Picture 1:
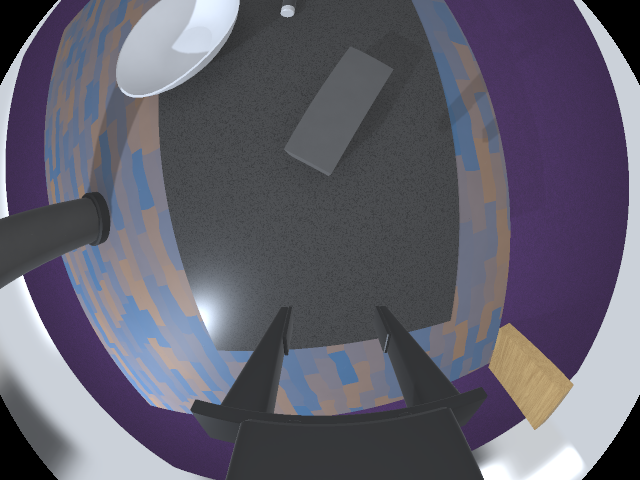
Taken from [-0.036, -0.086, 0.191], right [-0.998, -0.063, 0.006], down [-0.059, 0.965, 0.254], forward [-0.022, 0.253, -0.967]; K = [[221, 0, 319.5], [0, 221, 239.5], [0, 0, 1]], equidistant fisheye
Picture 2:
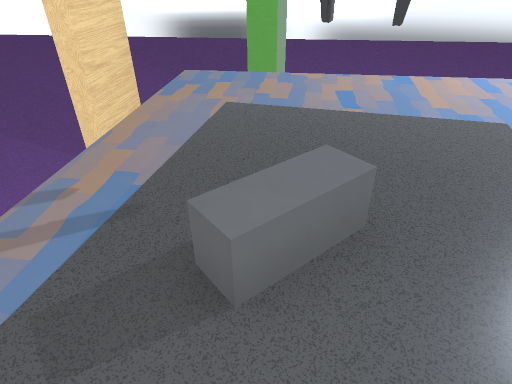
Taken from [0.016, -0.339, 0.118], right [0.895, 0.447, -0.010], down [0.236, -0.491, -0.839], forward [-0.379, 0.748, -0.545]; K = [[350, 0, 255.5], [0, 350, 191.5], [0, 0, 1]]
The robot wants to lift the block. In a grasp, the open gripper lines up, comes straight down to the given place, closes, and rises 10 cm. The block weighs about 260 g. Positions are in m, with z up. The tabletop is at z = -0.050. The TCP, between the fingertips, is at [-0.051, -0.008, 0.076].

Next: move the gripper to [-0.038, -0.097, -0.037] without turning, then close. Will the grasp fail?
Yes.
